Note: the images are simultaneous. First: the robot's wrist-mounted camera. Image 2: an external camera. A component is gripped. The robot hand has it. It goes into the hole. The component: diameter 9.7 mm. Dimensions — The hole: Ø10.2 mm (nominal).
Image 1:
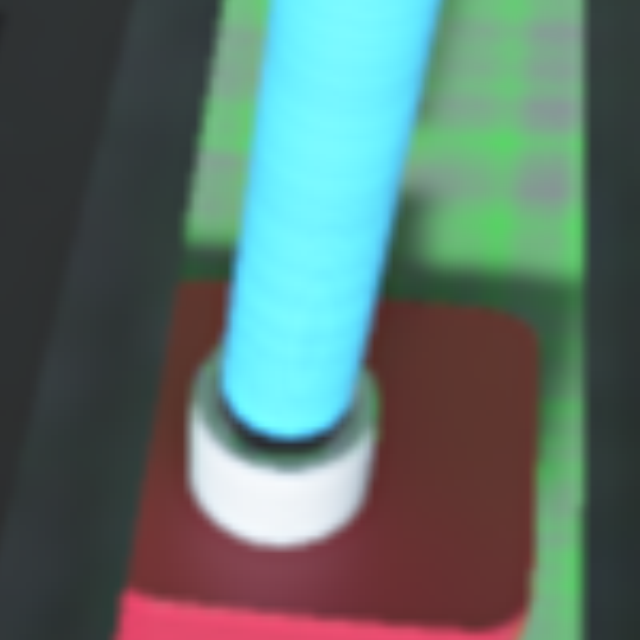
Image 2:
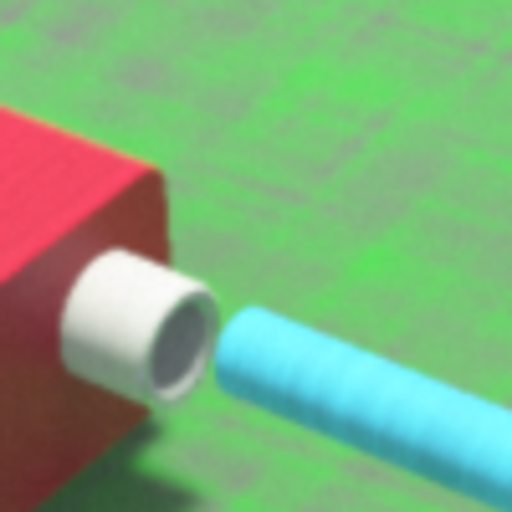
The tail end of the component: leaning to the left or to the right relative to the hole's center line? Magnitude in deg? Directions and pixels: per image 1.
2.3 degrees right
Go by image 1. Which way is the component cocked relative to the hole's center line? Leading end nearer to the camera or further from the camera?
further
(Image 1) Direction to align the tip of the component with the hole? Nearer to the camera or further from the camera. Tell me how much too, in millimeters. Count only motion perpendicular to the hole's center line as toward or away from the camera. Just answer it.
3 mm further
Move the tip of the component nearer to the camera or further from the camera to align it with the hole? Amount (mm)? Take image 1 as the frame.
3 mm further
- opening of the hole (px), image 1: x=286, y=399
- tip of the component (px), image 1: x=288, y=378
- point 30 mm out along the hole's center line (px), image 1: x=307, y=173
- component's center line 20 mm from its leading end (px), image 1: x=314, y=235
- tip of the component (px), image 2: x=242, y=351
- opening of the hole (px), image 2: x=182, y=348
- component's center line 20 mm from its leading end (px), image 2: x=393, y=415
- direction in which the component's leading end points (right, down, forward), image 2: [-0.68, -0.26, 0.68]
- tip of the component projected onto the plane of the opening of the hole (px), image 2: x=180, y=325
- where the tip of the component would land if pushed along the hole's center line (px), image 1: x=283, y=433
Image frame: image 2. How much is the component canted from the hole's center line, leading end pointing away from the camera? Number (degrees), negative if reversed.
3.2
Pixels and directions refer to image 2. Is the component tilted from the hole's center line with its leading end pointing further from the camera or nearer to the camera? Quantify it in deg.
3.2 degrees further
